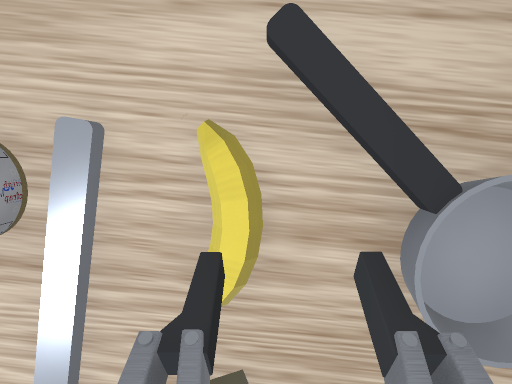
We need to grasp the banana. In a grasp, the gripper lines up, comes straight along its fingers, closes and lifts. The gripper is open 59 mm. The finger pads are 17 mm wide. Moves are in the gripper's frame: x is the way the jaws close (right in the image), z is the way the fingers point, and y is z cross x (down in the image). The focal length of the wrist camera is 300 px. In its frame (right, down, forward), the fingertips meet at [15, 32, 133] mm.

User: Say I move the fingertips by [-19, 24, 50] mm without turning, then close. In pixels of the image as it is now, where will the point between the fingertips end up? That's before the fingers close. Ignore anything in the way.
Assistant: [252, 225]

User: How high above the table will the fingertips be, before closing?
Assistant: 18 mm

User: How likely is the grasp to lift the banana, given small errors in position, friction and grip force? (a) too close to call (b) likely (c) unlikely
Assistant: a

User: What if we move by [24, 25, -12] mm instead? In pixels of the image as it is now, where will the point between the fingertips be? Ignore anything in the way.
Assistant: [341, 320]

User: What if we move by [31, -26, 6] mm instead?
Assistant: [367, 210]

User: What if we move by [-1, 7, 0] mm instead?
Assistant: [286, 274]

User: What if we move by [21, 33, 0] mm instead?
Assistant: [327, 306]

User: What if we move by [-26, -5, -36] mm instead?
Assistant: [221, 338]

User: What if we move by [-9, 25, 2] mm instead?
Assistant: [269, 294]
